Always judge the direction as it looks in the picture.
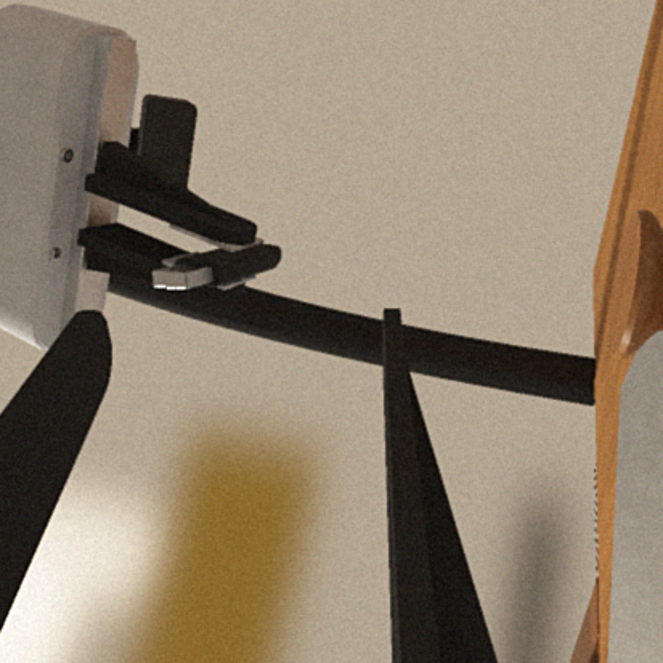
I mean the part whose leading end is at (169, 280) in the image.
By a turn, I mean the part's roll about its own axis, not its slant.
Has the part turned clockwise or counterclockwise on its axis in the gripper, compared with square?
Counterclockwise
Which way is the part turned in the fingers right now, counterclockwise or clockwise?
Counterclockwise
